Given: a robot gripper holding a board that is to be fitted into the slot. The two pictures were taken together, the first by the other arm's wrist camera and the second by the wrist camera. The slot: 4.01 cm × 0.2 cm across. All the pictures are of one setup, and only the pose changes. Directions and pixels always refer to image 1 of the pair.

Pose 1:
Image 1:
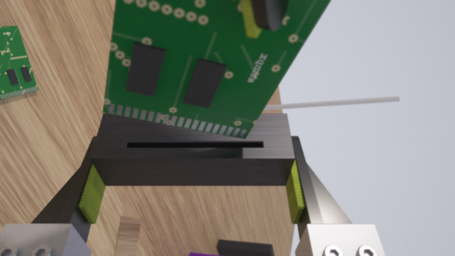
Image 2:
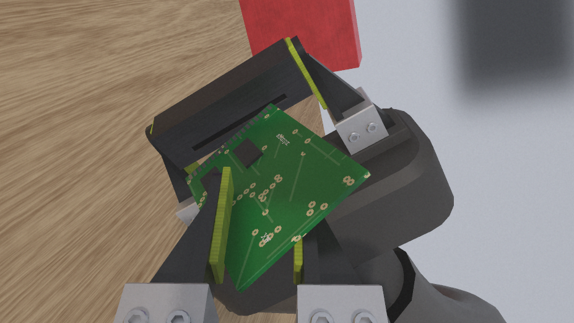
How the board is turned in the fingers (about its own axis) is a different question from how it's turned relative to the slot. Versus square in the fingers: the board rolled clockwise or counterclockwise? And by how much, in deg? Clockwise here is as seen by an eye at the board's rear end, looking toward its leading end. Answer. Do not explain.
Counterclockwise, 35.7 deg
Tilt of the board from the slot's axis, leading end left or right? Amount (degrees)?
Left, 19.4 deg
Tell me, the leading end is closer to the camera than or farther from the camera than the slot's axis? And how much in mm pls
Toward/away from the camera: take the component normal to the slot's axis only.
Farther, 1.0 mm

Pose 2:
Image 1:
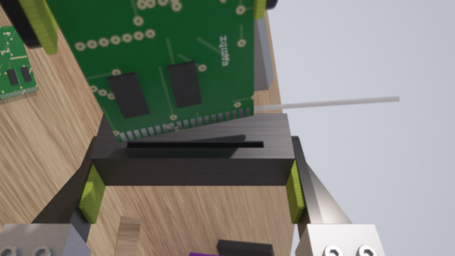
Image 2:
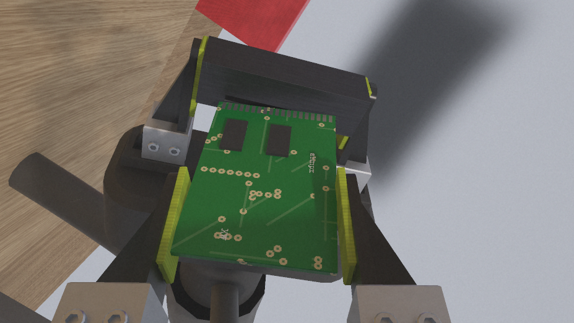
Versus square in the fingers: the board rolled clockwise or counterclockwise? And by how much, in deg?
Clockwise, 5.5 deg
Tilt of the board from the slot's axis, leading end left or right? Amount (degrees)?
Right, 4.6 deg
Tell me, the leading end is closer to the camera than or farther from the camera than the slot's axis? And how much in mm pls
Farther, 3.4 mm

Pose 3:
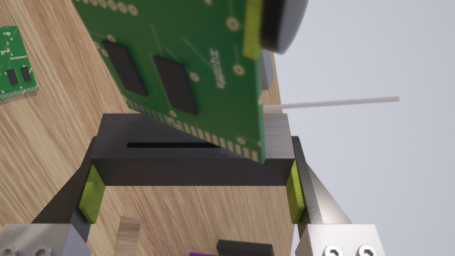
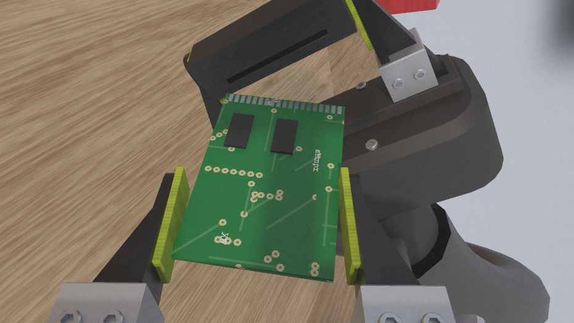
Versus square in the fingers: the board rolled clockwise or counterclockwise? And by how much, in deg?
Clockwise, 1.7 deg
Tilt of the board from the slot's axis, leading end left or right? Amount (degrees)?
Right, 8.6 deg
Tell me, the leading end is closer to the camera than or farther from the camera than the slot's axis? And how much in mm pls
Closer, 7.5 mm

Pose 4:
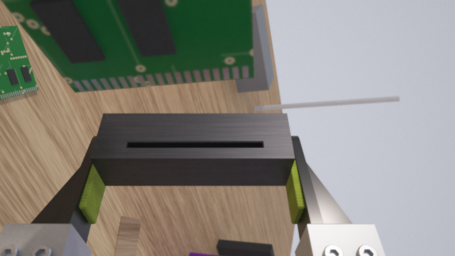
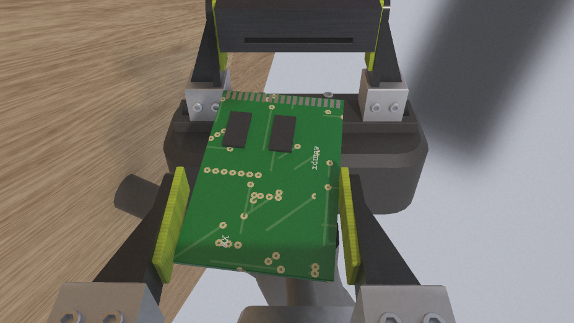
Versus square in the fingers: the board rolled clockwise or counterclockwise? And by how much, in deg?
Counterclockwise, 0.5 deg
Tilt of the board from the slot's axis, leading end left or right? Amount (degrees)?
Right, 7.9 deg
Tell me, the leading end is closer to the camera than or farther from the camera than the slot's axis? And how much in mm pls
Closer, 3.1 mm
